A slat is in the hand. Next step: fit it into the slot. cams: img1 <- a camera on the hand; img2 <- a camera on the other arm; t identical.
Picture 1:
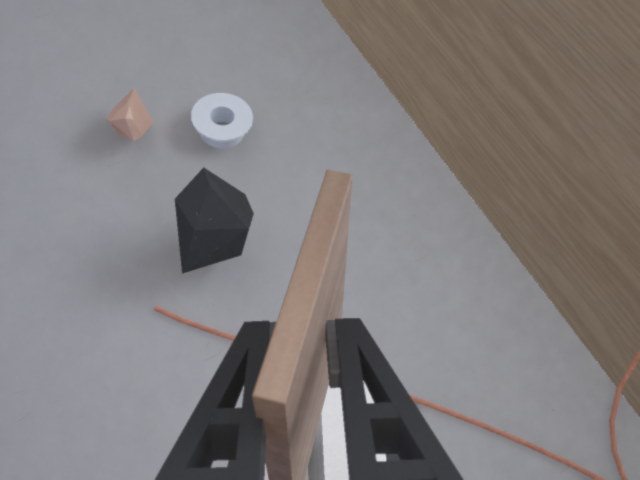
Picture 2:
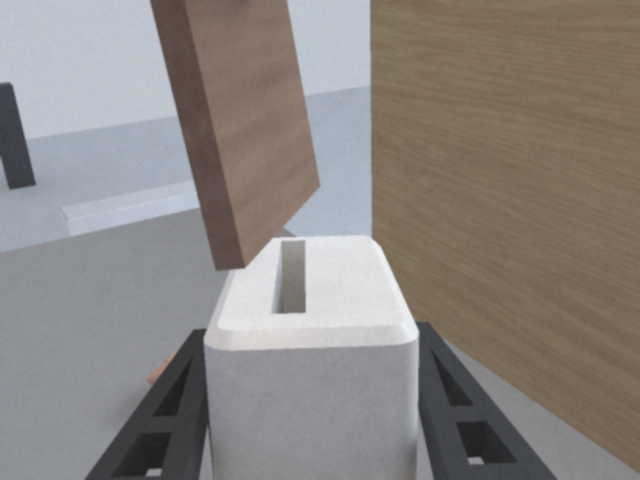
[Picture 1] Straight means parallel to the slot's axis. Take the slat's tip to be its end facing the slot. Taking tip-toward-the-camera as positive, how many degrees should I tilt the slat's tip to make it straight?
7 degrees
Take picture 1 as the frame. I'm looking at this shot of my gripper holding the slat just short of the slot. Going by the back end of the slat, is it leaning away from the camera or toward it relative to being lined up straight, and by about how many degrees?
Toward the camera, 7°
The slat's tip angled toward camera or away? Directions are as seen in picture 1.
away
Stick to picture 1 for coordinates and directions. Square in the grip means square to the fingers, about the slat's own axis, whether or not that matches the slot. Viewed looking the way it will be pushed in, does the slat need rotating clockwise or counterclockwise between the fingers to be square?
counterclockwise
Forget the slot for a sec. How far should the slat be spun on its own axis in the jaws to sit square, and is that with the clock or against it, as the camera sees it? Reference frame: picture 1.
16 degrees against the clock
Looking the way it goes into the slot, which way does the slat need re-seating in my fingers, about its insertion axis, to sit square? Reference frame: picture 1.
Counterclockwise
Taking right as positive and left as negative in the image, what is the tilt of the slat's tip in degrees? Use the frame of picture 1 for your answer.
7°
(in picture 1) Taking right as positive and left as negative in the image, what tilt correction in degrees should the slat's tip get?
-7°
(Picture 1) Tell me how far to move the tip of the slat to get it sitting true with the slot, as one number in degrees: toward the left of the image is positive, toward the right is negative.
7°
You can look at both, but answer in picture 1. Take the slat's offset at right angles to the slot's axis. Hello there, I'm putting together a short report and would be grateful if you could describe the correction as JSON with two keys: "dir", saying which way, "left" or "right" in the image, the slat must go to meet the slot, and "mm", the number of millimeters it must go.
{"dir": "right", "mm": 1}
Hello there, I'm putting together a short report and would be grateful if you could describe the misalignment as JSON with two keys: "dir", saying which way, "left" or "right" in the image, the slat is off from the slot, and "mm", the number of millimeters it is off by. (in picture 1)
{"dir": "left", "mm": 1}
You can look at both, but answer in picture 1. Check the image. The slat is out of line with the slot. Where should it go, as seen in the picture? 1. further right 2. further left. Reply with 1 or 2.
1
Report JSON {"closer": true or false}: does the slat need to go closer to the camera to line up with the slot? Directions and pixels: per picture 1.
{"closer": false}
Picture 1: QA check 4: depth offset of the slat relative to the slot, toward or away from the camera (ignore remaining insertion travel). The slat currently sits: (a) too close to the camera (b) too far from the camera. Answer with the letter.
a
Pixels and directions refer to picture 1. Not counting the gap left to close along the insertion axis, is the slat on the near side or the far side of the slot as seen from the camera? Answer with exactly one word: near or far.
near
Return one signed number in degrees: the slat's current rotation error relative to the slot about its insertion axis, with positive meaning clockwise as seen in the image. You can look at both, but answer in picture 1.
16
